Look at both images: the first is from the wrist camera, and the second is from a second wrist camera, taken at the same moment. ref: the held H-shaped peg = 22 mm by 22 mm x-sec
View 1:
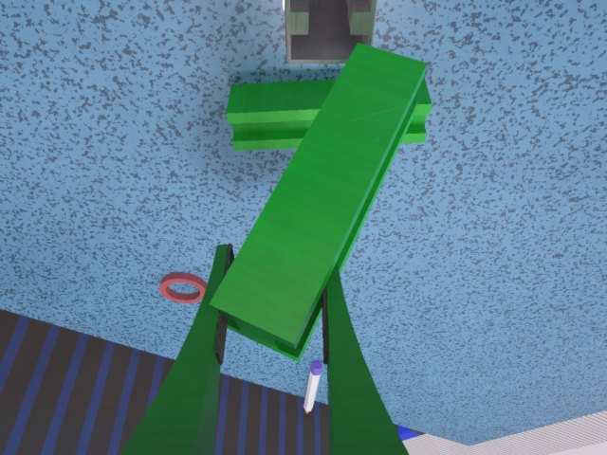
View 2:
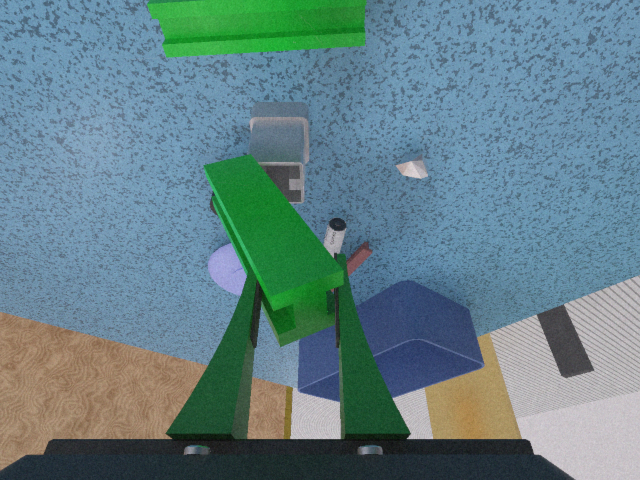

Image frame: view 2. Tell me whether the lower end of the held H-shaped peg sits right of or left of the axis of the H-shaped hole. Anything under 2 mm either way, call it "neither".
Left

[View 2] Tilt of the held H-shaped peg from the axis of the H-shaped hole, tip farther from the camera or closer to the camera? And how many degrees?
Farther, 20 degrees

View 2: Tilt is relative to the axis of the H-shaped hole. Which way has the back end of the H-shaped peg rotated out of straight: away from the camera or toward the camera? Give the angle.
Toward the camera, 20°

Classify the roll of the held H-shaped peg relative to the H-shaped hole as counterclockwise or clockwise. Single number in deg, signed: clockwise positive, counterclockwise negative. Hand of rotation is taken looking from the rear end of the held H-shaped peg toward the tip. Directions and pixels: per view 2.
0

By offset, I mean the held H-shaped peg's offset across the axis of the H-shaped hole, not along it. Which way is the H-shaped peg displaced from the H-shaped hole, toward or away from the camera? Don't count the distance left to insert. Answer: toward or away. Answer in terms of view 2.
toward

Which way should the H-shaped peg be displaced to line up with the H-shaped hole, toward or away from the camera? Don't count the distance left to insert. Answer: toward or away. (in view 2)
away

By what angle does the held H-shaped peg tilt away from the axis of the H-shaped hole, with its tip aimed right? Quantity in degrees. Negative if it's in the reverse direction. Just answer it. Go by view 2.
-21

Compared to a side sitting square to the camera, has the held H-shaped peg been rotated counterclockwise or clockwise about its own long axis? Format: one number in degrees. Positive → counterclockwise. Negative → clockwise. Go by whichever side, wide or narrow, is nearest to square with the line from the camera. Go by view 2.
-17

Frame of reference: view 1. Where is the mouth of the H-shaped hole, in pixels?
(330, 23)

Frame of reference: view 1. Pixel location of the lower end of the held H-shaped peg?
(388, 78)

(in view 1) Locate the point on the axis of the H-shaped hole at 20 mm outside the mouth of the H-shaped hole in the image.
(332, 58)

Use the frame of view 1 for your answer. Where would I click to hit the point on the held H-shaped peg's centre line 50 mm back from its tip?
(324, 203)

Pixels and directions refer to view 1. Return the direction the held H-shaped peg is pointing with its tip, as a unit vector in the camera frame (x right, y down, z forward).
[0.43, -0.82, 0.38]

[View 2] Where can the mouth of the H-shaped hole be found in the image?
(276, 184)

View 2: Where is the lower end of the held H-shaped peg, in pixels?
(232, 180)

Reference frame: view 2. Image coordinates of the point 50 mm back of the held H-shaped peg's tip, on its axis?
(266, 237)

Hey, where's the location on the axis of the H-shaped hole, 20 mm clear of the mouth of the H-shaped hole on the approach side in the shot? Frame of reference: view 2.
(273, 212)

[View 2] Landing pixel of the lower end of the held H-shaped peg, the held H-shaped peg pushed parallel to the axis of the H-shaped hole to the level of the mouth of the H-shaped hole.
(235, 165)

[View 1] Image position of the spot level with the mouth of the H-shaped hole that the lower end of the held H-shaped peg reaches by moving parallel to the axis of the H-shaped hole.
(384, 59)
